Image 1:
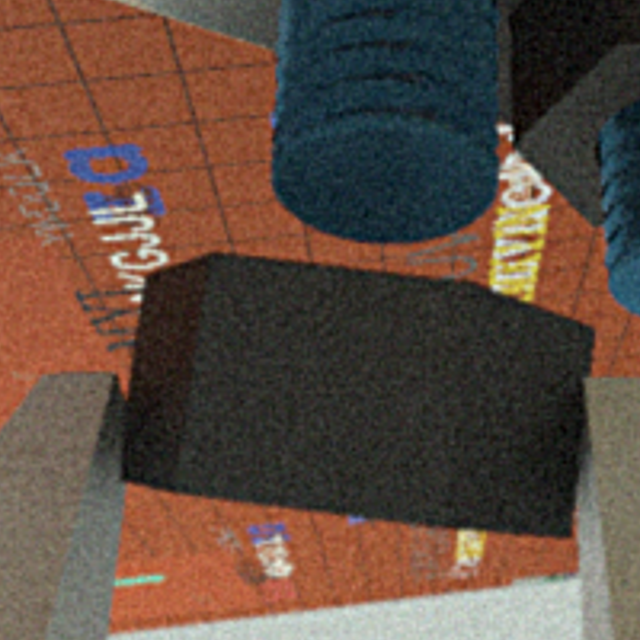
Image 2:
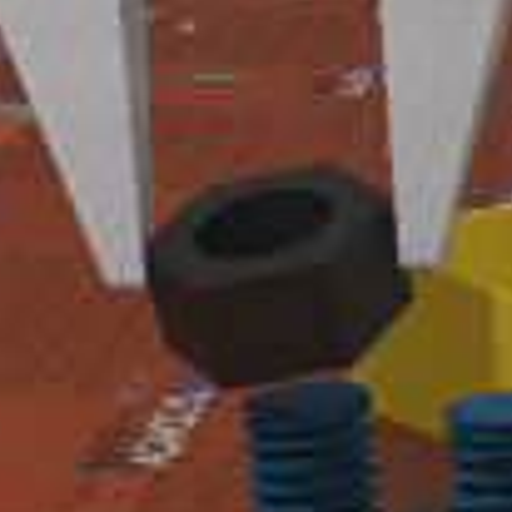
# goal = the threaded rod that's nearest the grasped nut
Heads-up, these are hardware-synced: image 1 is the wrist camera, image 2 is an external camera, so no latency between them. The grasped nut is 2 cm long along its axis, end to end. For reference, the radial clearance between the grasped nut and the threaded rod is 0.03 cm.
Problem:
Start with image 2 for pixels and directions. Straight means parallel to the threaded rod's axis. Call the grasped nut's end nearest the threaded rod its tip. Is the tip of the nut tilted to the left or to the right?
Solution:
The tip is tilted to the right.

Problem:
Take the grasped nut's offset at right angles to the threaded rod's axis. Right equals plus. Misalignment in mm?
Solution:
-1 mm

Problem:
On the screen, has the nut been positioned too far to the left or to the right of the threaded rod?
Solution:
It has been positioned too far to the left.

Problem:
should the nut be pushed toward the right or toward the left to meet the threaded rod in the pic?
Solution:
toward the right

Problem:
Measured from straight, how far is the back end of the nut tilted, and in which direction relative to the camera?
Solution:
19°, toward the camera

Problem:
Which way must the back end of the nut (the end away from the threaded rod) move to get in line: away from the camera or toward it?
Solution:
Away from the camera
